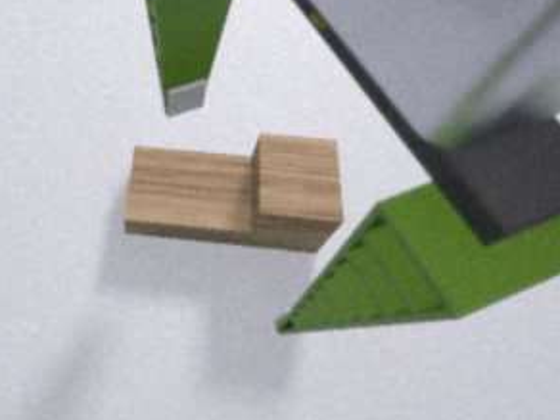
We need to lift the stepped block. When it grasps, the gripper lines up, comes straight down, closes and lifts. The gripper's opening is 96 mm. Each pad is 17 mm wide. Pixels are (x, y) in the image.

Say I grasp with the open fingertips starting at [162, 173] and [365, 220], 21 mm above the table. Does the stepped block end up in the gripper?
Yes.
